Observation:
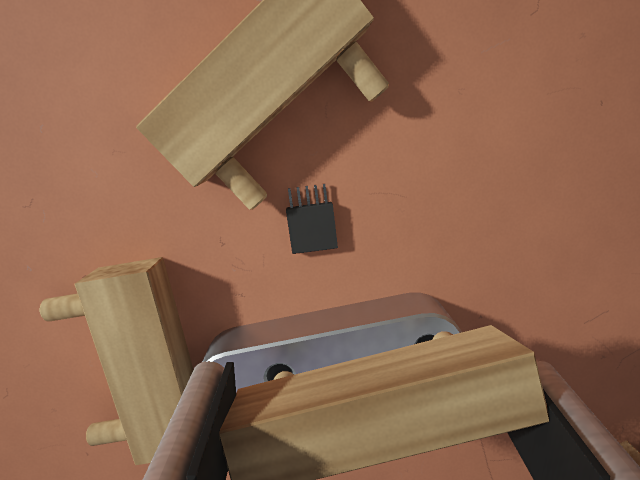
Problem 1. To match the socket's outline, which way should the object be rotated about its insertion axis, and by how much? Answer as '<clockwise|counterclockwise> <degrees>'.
clockwise 3
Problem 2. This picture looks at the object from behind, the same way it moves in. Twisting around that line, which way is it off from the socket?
Counterclockwise.
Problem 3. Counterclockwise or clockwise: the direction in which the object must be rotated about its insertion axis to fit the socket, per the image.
clockwise
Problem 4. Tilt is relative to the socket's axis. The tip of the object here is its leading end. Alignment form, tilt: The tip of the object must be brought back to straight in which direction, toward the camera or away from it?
The tip must be brought back 12° toward the camera.
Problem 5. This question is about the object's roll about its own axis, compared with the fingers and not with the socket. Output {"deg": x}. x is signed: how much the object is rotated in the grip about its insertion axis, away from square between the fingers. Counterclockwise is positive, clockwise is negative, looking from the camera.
{"deg": 14}
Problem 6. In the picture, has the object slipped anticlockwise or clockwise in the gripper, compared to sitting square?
anticlockwise
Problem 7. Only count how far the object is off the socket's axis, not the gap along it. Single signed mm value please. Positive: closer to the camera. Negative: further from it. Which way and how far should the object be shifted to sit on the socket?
-3.6
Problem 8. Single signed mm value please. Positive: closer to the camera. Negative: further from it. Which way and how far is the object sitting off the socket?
3.6
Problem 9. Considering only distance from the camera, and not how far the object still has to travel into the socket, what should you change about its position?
Move it farther from the camera
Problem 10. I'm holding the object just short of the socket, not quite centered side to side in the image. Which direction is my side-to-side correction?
Leftward.
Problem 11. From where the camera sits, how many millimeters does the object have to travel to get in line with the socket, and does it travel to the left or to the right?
2.7 mm, to the left
